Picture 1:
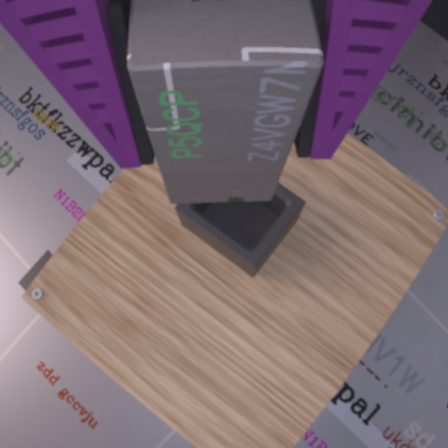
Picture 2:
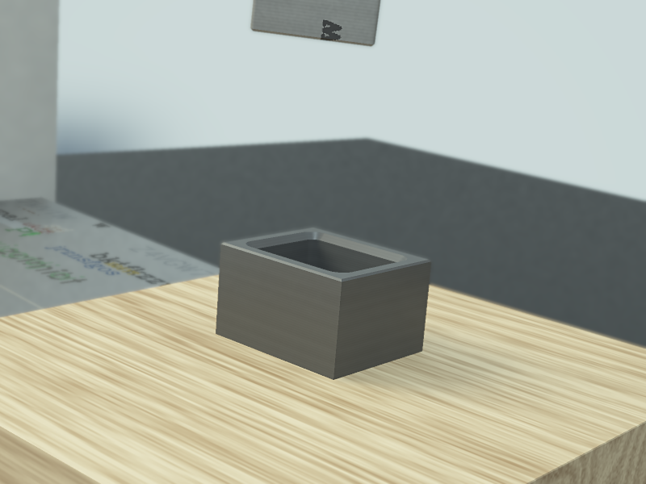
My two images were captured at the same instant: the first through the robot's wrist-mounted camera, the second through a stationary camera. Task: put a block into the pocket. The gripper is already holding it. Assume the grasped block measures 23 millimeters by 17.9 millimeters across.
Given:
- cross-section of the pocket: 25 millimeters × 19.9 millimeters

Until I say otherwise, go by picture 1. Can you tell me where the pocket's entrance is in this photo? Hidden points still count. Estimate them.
(240, 203)
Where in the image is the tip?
(219, 165)
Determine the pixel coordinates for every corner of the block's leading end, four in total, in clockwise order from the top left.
(170, 135), (264, 132), (270, 199), (171, 202)
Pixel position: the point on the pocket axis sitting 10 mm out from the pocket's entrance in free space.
(240, 192)
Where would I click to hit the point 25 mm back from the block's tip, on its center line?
(220, 111)
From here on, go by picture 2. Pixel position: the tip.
(314, 35)
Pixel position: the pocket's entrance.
(326, 250)
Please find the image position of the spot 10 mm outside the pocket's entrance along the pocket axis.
(330, 202)
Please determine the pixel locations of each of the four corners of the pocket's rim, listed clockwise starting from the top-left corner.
(248, 243), (314, 232), (404, 257), (340, 271)
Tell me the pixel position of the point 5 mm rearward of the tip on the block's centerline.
(317, 8)
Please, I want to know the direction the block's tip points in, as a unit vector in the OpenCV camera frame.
[-0.12, 0.96, 0.27]
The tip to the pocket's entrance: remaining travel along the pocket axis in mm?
43 mm
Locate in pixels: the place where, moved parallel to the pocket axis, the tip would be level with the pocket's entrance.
(297, 256)
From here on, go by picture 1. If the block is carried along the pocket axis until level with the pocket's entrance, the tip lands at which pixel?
(224, 223)
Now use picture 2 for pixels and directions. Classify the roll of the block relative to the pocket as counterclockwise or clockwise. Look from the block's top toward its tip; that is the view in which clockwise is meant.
Counterclockwise
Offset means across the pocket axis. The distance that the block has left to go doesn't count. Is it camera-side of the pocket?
Yes.
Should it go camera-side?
No.
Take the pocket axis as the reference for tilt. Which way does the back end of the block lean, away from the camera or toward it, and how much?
Toward the camera, 2 degrees.
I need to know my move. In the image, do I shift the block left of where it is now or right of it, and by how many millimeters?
Right of it, 6 mm
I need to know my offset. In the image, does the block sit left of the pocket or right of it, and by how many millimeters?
Left of it, 6 mm
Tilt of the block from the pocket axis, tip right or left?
Left
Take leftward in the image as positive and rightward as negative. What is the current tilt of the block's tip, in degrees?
3°
